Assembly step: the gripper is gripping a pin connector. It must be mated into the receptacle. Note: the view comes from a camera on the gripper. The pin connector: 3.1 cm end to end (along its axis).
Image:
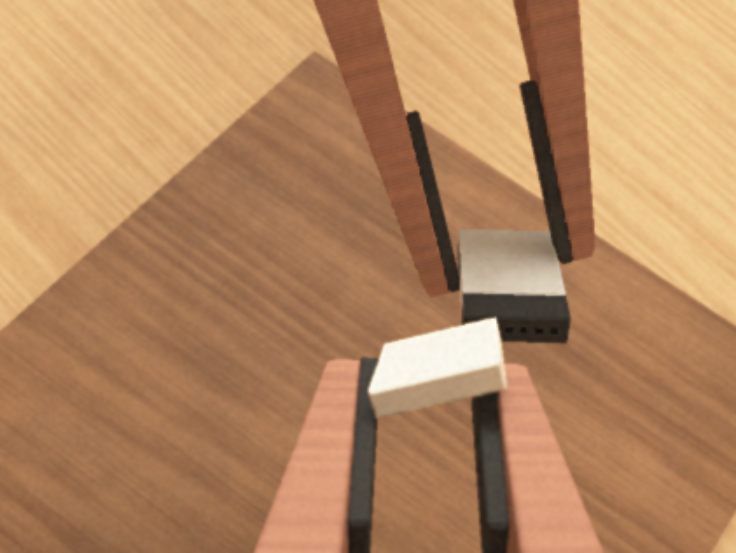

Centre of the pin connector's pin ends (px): (444, 332)
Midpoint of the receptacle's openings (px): (516, 330)
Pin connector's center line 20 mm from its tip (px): (440, 366)
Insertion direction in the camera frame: [-0.01, -0.61, 0.79]
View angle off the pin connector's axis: 13.1°
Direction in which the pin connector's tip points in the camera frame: [0.04, -0.31, 0.95]
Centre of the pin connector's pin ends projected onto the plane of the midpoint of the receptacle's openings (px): (442, 278)
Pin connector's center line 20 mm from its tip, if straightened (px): (447, 412)
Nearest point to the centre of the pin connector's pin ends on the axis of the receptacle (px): (524, 386)

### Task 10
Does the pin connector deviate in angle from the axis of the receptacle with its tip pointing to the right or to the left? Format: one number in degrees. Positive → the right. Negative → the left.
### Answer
+0.6

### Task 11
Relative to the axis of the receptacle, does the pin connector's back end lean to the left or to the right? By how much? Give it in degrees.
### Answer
Left, 0.6°

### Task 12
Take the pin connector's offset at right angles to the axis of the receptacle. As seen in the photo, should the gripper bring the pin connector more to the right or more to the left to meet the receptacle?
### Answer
It should bring it more to the right.

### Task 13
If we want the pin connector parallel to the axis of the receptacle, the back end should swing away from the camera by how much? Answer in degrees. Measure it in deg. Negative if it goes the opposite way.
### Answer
+19.6

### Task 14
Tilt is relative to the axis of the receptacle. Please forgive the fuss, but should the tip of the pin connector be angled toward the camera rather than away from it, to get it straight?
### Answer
Yes

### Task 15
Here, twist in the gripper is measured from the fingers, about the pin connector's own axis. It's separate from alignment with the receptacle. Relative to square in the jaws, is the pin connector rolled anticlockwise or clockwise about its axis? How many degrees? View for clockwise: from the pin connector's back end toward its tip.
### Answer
Anticlockwise, 16.0°

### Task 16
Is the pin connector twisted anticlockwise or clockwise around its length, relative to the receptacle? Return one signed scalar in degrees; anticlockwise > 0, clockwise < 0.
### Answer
+16.6

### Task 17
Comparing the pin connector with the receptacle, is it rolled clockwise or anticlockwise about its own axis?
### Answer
Anticlockwise

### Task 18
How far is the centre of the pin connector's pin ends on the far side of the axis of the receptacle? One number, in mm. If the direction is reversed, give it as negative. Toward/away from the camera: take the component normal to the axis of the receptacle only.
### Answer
-11.4

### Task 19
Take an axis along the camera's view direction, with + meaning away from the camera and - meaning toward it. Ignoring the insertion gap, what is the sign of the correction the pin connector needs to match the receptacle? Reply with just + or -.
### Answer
+
